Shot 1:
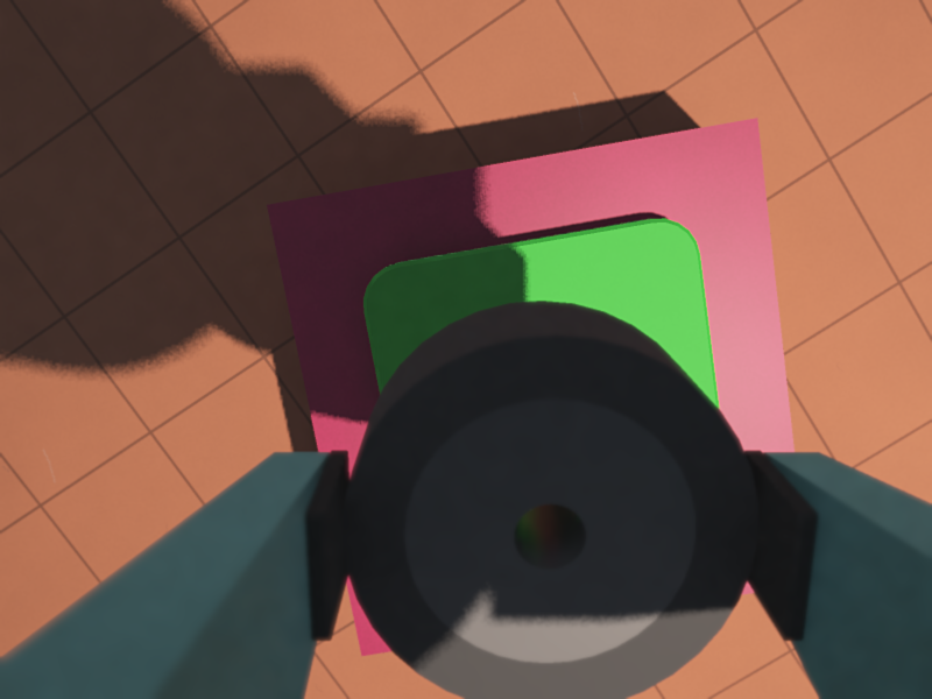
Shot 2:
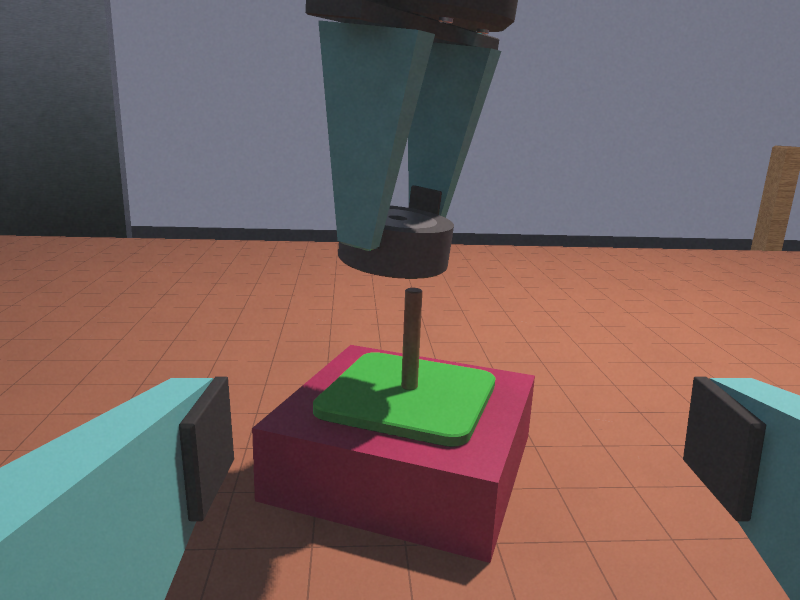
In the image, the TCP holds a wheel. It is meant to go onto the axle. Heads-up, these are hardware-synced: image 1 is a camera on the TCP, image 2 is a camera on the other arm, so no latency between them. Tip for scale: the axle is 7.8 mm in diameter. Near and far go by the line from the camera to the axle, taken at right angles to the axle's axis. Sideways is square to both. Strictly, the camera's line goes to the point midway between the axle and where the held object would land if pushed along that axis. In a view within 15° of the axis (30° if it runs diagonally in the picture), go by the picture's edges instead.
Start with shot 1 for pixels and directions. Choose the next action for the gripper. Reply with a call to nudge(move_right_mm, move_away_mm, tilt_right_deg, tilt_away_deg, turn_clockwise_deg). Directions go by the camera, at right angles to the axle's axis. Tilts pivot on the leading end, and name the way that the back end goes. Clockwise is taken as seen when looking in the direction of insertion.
nudge(6.5, 9.0, 2, -5, 0)

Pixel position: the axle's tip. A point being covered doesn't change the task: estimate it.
(587, 479)

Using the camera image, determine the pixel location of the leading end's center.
(536, 469)

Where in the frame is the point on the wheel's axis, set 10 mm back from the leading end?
(542, 502)

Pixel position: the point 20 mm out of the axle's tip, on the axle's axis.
(610, 529)

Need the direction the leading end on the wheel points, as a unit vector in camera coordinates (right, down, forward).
[0.00, -0.26, 0.97]

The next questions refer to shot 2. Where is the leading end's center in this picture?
(392, 261)

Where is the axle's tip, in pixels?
(413, 289)

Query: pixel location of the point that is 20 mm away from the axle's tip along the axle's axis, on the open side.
(415, 245)

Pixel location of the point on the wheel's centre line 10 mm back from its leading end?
(395, 238)

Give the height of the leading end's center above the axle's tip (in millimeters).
14.0 mm

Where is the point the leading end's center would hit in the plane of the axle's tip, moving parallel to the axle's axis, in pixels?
(391, 292)

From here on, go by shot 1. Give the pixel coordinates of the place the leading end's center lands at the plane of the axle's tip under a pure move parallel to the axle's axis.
(528, 441)
